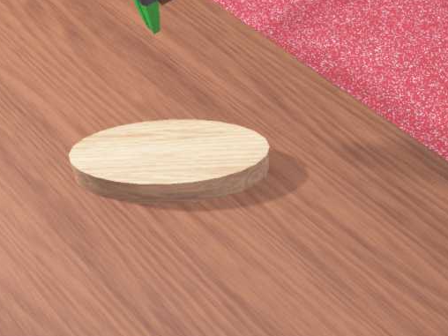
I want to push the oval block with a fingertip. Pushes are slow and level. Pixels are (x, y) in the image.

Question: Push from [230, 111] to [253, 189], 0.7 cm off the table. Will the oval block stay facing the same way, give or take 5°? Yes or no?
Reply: No

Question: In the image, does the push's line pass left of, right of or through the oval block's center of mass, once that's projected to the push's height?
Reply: Right of it

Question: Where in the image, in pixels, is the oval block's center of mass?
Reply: [169, 160]

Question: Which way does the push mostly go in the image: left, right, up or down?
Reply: down
